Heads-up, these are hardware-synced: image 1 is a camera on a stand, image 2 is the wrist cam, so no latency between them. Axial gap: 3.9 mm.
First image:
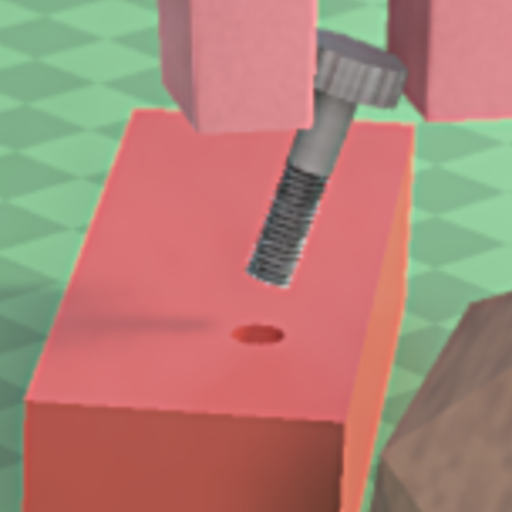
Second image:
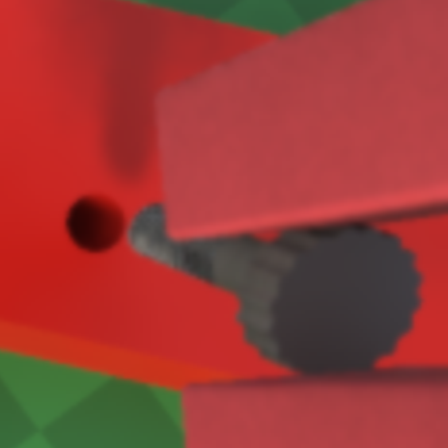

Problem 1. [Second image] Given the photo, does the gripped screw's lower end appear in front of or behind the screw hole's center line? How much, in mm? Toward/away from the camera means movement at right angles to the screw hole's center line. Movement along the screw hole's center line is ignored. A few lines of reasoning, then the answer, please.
The second image: tip at (153, 229), screw hole at (95, 222)
The first image: tip at (266, 279), screw hole at (257, 334)
Let g be the gap along the axis, d the offset away from the second image's camera, and s the offset downward in the second image
s ≈ 1.2 mm
In the second image it looks 3.5 mm out along the axis: 0.45 g + 0.89 d - 0.01 s = 3.5
In the first image it looks 4.4 mm out along the axis: 0.93 g + 0.35 d + 0.12 s = 4.4
Solving: g = 3.8 mm, d = 2.0 mm
Answer: behind, 2.0 mm
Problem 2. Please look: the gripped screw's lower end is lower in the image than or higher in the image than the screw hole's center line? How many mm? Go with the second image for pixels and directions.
lower, 1.2 mm
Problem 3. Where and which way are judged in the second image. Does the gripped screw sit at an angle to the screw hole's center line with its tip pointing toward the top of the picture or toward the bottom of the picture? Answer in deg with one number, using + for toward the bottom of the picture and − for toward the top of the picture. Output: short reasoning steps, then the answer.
Tip at (153, 229)
10 mm back along its center line: (243, 264)
If it were straight, that would be at (235, 214)
The difference has a component of 51.4 px toward the bottom of the picture
At about 15.47 px/mm, that's 51.4 / 15.47 = 3.3 mm
Its back end leans asin(3.3 / 10) = 19° that way, so its tip points toward the top of the picture
Answer: -19
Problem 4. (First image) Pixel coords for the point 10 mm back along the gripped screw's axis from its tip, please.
(310, 162)
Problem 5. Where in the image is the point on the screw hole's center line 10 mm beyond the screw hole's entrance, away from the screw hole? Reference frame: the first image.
(263, 216)
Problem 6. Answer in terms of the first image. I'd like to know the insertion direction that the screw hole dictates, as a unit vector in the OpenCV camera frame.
[0.01, 0.88, 0.48]
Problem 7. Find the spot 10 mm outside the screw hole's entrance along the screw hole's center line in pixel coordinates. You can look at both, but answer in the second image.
(169, 208)
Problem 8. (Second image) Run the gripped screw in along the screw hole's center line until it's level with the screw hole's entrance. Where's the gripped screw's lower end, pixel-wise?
(125, 234)
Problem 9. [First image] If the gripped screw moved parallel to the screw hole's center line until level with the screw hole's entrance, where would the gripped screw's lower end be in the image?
(264, 324)
